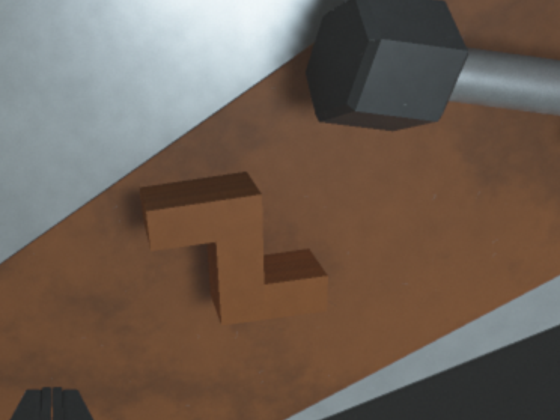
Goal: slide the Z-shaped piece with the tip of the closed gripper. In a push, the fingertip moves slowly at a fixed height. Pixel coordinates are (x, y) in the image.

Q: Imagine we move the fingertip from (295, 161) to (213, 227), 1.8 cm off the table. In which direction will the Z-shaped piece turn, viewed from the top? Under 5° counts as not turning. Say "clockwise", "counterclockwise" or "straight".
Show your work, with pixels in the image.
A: In the image, it goes mostly left.
The center of mass is at (233, 249). Projected to the push's height, it's at (236, 255).
The push's line passes above the center of mass.
Pushing left, above the center of mass, turns it counterclockwise.
Answer: counterclockwise
